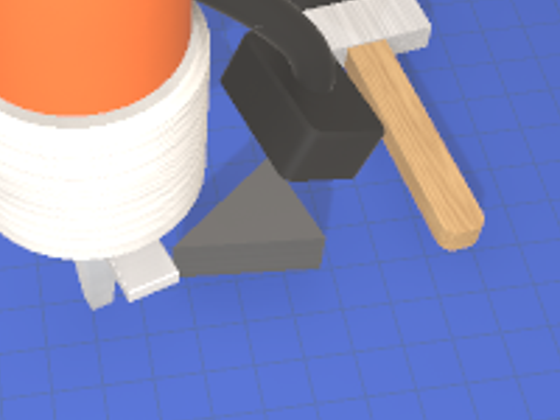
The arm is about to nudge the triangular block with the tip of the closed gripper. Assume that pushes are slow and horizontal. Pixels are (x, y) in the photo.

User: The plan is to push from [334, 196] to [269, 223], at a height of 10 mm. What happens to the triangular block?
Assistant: It slides along with almost no turn.
